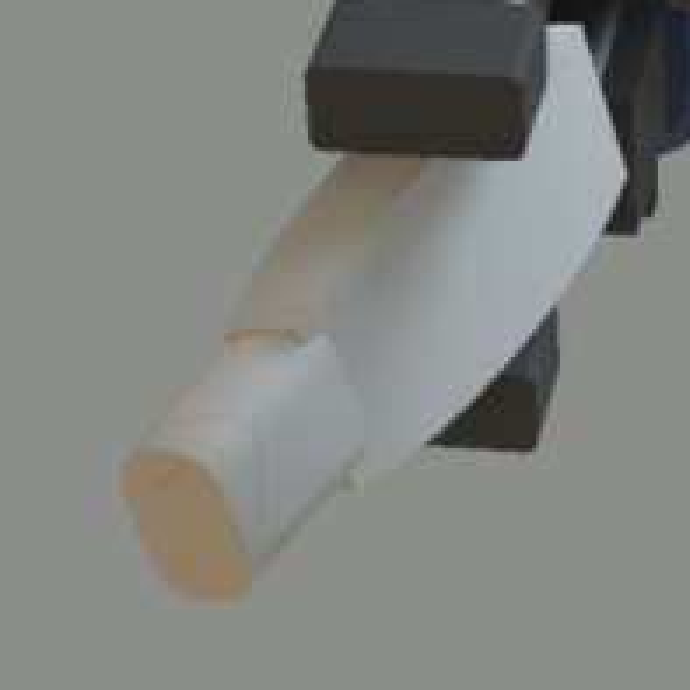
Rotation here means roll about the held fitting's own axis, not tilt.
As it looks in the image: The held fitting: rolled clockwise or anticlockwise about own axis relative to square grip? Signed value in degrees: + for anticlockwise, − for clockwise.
16

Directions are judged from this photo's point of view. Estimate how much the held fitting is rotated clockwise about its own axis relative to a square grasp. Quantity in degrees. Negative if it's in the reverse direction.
-16
